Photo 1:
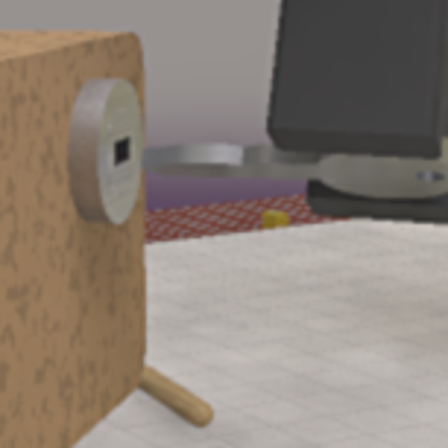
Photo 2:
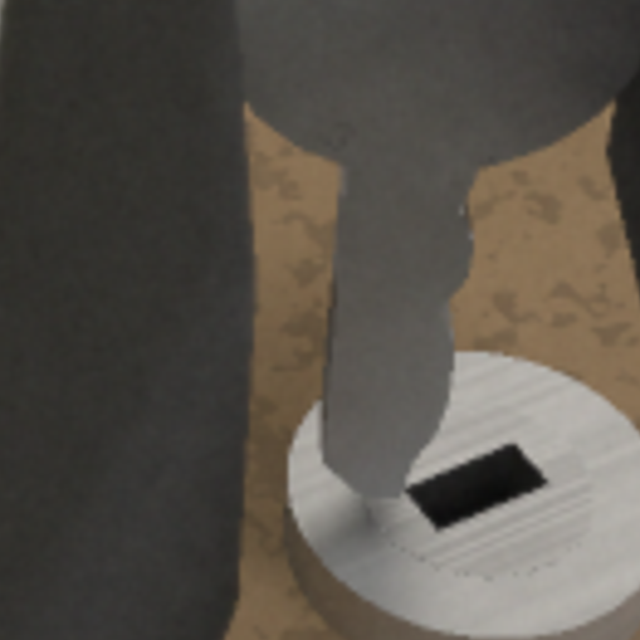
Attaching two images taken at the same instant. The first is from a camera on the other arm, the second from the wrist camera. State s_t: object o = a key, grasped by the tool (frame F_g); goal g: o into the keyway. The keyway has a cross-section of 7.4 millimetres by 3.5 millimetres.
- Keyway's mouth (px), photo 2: (476, 486)
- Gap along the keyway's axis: 1.6 mm
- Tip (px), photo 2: (379, 479)
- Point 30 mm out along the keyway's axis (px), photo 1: (331, 160)

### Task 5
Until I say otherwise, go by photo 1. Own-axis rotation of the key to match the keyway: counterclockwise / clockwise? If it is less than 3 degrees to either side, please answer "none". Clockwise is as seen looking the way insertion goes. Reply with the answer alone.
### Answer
Counterclockwise
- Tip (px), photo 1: (143, 159)

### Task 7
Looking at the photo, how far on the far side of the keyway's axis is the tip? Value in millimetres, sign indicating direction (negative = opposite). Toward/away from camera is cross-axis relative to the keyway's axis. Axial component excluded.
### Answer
5.5

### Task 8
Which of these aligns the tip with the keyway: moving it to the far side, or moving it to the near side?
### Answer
Near side
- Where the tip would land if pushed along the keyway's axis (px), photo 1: (132, 158)

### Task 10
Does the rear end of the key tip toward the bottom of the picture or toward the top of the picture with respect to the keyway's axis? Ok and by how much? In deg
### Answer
Up, 2 degrees

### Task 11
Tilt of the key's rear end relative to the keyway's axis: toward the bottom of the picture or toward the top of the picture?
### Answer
Up
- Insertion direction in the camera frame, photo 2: [0.05, 0.76, 0.65]
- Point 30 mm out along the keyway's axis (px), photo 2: (537, 73)
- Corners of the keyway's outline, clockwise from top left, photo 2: (401, 489), (513, 442), (550, 484), (437, 532)
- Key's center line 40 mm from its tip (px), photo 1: (424, 163)
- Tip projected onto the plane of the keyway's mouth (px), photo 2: (377, 498)

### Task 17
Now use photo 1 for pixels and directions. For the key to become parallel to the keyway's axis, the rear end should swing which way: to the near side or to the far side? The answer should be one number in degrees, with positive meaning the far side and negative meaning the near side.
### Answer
-1

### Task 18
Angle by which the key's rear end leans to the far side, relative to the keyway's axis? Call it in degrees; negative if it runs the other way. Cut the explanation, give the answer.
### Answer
1
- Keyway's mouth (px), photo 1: (121, 151)
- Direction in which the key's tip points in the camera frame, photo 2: [0.05, 0.74, 0.67]
